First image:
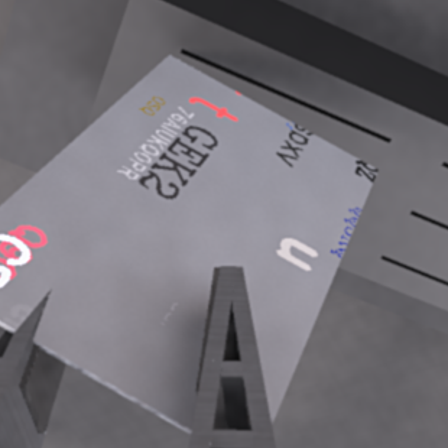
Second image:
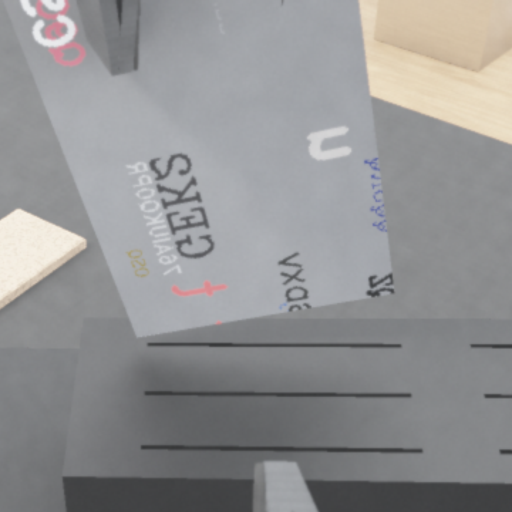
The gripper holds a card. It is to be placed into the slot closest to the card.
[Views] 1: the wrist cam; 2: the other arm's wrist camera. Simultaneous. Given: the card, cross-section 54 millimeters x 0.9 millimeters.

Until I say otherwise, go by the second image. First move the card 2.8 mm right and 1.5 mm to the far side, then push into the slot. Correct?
Not yet. Swing the card's back end 12.4° right and 8.4° to the far side, pivoting on its tip. Then make that move, and slide it straight in.
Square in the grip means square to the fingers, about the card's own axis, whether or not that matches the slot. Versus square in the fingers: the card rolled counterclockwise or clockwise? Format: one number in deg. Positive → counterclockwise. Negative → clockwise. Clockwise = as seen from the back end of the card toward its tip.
-25.4
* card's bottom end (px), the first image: (272, 113)
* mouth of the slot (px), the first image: (288, 97)
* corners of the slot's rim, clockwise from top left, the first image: (186, 50), (387, 137), (385, 141), (184, 55)
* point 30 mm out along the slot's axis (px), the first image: (283, 156)
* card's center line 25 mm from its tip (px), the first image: (234, 165)
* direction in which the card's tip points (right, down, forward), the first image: [0.33, -0.54, 0.77]
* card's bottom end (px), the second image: (261, 315)
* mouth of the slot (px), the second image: (273, 345)
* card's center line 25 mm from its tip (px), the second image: (238, 226)
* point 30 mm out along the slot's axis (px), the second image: (281, 228)
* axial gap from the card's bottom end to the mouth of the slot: 9.2 mm
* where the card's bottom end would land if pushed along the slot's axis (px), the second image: (259, 348)
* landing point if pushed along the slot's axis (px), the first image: (274, 96)
